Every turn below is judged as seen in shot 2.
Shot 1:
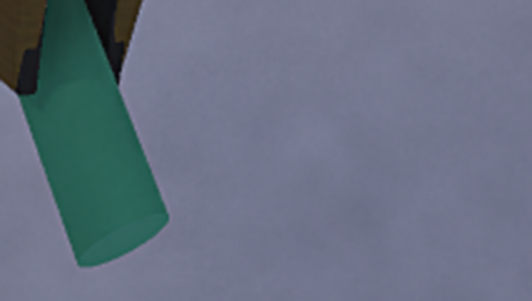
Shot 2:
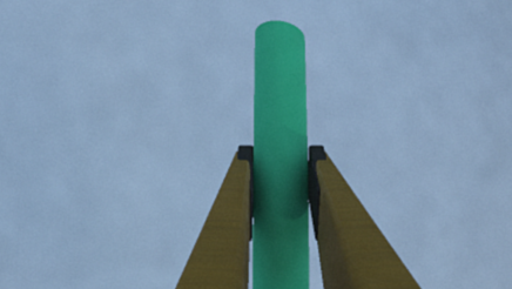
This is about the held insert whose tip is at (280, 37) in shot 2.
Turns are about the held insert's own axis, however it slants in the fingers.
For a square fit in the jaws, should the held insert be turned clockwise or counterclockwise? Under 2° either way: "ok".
clockwise
